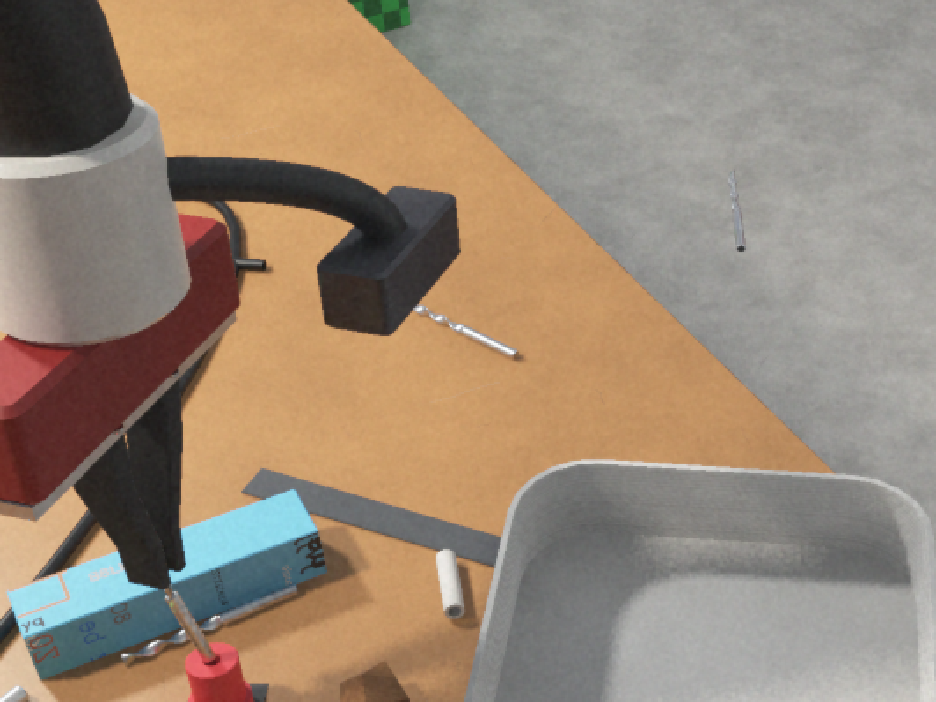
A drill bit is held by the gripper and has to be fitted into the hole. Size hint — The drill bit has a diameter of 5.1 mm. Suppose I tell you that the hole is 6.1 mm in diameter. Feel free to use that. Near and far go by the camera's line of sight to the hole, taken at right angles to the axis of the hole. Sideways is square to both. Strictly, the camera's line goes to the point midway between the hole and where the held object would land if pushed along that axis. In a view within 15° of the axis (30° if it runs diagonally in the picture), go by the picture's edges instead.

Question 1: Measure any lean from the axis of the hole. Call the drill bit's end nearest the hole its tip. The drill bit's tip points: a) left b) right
b
